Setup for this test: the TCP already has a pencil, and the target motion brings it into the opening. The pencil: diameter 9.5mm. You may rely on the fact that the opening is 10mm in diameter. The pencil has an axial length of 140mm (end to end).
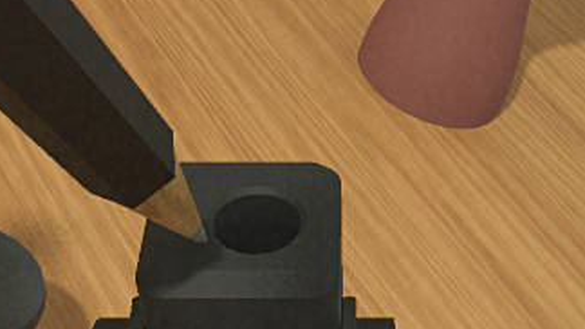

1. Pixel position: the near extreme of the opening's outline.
(261, 249)
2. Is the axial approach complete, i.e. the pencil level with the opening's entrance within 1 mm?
Yes
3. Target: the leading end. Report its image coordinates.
(203, 239)
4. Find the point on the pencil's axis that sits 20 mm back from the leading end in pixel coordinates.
(133, 164)
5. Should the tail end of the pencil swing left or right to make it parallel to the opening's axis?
Right
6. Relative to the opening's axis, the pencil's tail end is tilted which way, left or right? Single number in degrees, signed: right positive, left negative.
-14.4
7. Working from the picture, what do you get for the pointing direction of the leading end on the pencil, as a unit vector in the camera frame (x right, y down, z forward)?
[0.18, 0.29, 0.94]
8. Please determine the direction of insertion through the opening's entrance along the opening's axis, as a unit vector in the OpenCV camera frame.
[0.00, 0.68, 0.73]
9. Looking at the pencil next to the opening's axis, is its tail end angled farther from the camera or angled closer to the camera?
Closer
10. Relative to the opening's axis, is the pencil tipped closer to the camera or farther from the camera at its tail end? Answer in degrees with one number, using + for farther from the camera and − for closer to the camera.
-23.9
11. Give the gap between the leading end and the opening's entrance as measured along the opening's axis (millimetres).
0.4
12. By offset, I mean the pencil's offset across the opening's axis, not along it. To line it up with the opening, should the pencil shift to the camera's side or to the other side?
the other side
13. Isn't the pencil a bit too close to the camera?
Yes
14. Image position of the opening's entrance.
(256, 219)
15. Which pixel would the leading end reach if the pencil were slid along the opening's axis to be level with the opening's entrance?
(203, 242)
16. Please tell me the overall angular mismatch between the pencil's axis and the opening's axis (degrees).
27.7
